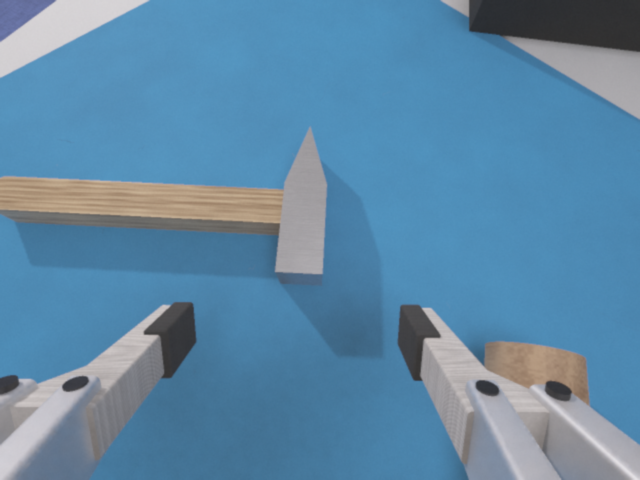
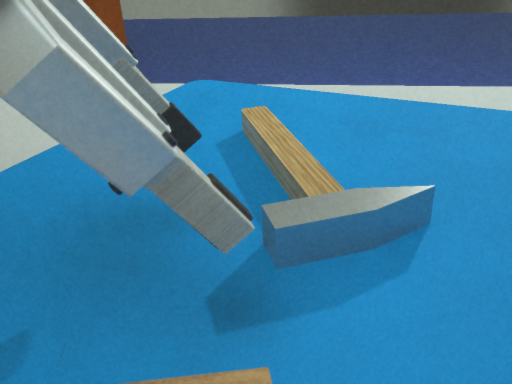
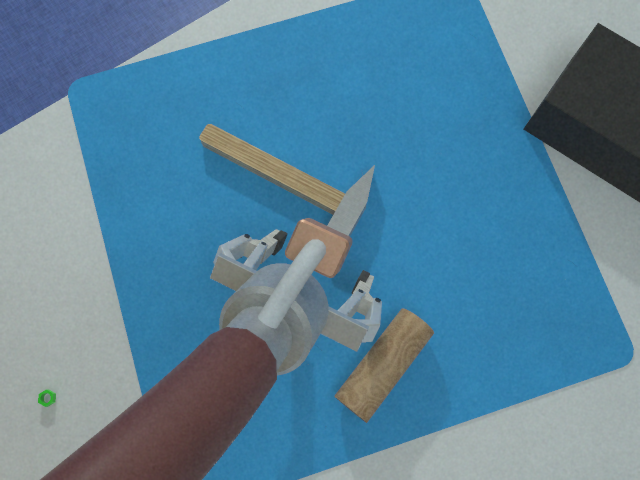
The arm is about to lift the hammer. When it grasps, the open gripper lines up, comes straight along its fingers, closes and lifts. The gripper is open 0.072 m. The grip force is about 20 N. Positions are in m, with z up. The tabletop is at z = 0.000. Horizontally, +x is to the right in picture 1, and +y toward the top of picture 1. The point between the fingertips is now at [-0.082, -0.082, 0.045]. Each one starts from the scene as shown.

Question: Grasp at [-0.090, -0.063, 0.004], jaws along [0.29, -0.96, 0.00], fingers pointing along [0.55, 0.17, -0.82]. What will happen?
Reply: A finger hits the hammer on the way in.

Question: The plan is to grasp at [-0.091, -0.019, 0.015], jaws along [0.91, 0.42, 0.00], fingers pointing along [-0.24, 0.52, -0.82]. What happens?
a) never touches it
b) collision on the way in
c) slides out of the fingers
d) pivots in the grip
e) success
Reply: c

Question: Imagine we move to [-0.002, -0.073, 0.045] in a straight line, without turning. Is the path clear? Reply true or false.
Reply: true

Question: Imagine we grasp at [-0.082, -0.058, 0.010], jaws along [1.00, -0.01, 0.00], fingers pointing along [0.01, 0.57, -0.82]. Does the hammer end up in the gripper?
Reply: Yes

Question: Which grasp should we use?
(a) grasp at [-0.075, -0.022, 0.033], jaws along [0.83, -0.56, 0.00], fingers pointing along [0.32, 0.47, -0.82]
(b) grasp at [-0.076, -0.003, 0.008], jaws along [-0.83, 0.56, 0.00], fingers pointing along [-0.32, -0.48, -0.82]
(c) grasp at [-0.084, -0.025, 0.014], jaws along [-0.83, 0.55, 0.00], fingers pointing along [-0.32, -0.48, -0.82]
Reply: (b)

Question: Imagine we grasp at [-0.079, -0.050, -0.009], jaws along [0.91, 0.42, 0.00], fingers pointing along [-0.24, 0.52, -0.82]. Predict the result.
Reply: A finger hits the table on the way in.

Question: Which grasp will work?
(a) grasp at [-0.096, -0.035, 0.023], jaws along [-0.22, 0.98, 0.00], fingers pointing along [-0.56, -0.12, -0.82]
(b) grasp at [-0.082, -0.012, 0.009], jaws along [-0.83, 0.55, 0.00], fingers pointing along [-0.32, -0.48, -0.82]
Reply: (b)
